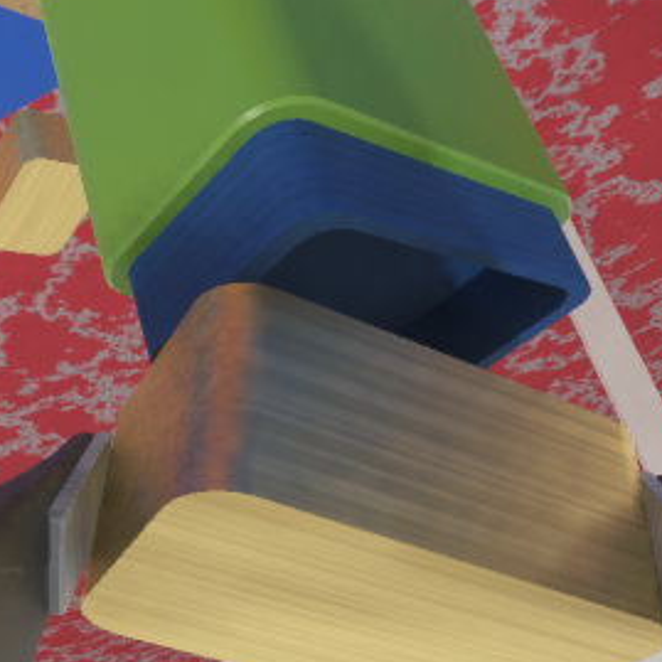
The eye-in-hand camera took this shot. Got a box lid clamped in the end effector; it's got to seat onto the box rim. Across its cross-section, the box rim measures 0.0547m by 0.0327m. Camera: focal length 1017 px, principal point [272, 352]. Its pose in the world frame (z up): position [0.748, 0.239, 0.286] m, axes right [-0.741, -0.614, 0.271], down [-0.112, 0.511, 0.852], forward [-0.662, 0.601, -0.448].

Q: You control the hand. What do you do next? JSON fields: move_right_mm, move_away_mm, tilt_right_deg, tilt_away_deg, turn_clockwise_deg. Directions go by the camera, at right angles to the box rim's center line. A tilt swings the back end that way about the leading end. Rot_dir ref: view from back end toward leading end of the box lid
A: {"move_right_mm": 6.2, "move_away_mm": -4.1, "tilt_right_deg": 16, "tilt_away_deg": 16, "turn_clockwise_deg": 12}

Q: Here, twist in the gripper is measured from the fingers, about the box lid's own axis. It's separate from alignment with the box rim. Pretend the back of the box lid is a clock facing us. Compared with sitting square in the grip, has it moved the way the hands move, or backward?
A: It has moved the way the hands move, 25°.

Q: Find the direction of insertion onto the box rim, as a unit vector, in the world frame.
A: [0.00, 0.00, -1.00]

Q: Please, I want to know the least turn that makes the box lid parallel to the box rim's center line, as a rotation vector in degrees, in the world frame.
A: [4, -22, 0]

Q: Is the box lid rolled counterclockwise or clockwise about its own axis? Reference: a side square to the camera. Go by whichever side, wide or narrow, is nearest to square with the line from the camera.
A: clockwise

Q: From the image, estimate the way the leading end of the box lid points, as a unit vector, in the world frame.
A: [-0.38, -0.06, -0.92]

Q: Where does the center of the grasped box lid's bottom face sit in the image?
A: [371, 434]

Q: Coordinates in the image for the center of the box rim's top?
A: [385, 326]

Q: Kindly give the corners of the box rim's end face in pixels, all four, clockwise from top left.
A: [134, 370], [312, 202], [605, 288], [431, 406]

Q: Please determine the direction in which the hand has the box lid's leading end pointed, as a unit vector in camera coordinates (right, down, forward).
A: [0.07, -0.78, 0.63]

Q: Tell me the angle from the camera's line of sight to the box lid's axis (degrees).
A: 56°

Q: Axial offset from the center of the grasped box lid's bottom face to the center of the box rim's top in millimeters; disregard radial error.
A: 11 mm

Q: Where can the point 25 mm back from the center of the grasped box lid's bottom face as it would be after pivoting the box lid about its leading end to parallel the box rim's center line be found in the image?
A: [441, 629]

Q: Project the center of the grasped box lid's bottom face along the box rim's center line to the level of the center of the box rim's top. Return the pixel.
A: [344, 356]
